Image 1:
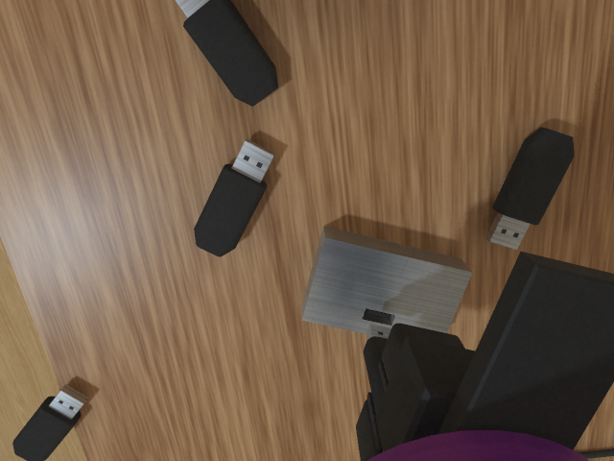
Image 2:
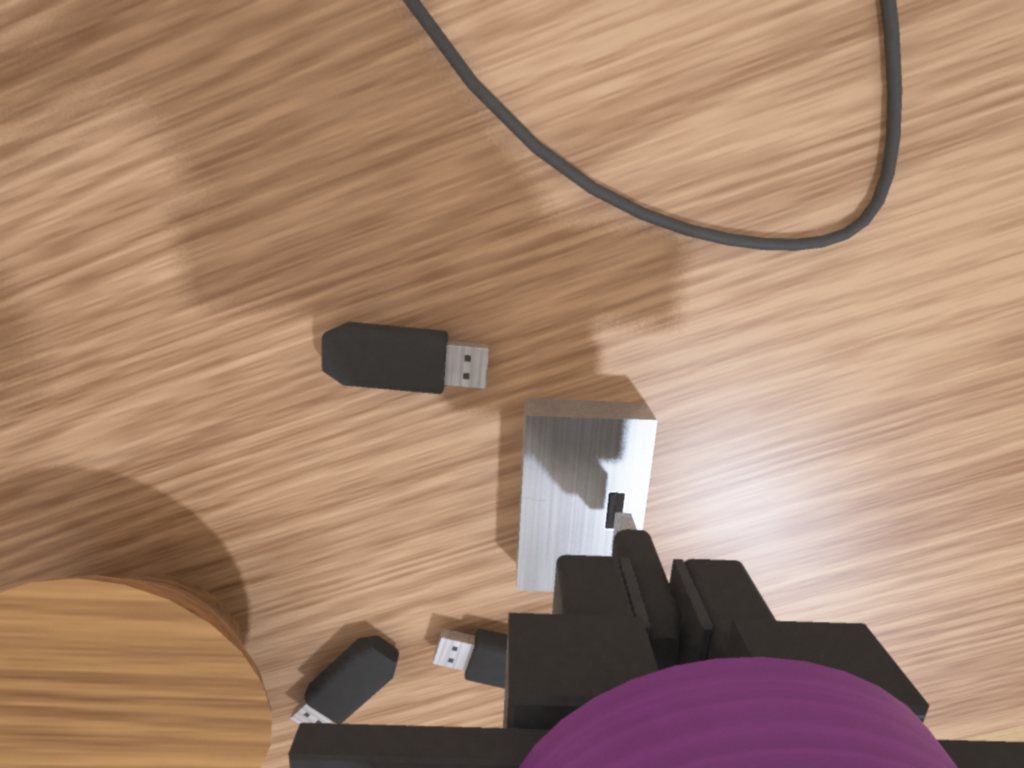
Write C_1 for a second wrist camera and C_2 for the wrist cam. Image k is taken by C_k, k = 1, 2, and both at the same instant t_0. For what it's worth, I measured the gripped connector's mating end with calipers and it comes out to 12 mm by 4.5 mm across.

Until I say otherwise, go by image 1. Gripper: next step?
It's lined up and straight, so guide it straight in.
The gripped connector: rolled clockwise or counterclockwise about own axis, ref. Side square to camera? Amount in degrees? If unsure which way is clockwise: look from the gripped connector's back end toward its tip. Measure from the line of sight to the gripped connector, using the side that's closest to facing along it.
clockwise, 32°
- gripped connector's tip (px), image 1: (382, 331)
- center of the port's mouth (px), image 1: (378, 317)
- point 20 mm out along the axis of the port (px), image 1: (387, 346)
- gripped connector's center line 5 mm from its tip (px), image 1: (385, 338)
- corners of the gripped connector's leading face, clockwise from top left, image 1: (369, 323), (399, 329), (396, 339), (366, 333)
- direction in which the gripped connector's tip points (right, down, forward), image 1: [-0.01, -0.34, 0.94]
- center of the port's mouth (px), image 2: (614, 510)
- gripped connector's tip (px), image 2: (621, 530)
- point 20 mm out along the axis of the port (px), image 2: (627, 551)
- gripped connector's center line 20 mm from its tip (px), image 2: (635, 577)
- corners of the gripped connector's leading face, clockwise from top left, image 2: (615, 511), (631, 512), (626, 549), (610, 548)
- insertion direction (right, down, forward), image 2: [0.00, -0.34, 0.94]
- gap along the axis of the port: 10.2 mm
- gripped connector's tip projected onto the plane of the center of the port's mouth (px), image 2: (614, 510)
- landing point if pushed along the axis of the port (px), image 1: (378, 317)
